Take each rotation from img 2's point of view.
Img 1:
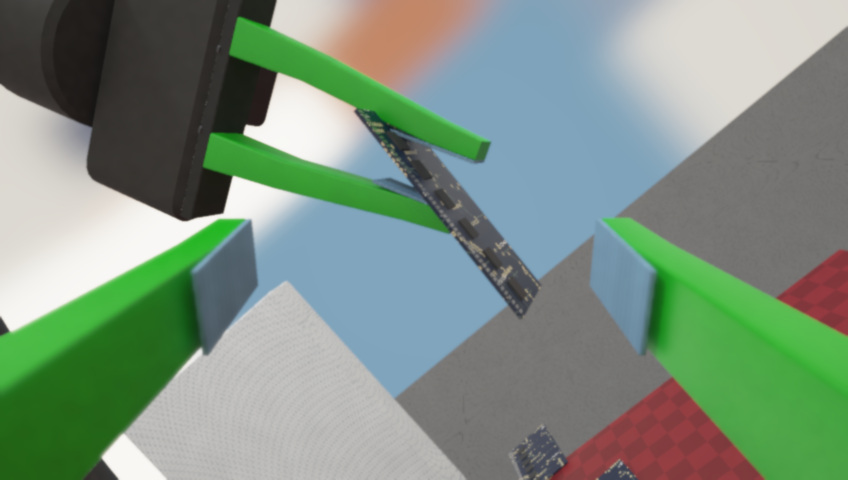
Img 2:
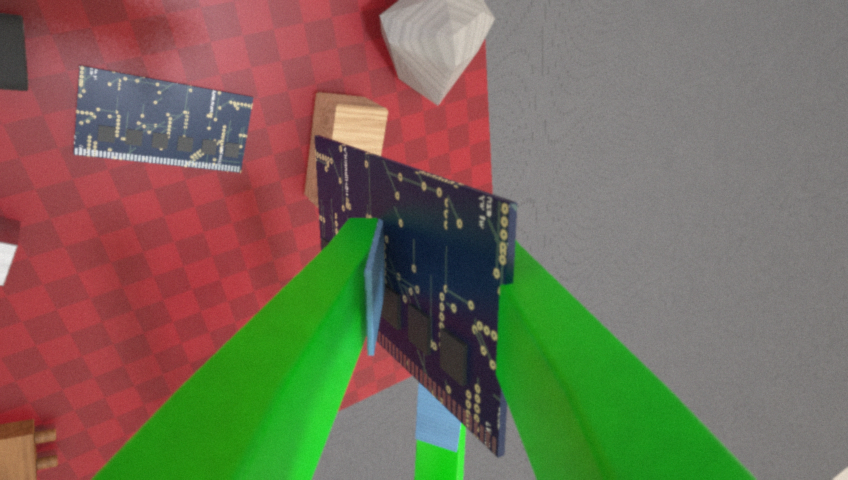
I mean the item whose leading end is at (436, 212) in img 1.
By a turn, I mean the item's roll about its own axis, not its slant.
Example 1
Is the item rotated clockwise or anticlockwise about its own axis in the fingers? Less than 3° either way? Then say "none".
Anticlockwise
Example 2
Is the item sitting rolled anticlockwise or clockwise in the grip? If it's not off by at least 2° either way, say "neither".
Anticlockwise
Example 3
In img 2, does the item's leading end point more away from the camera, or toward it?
Away
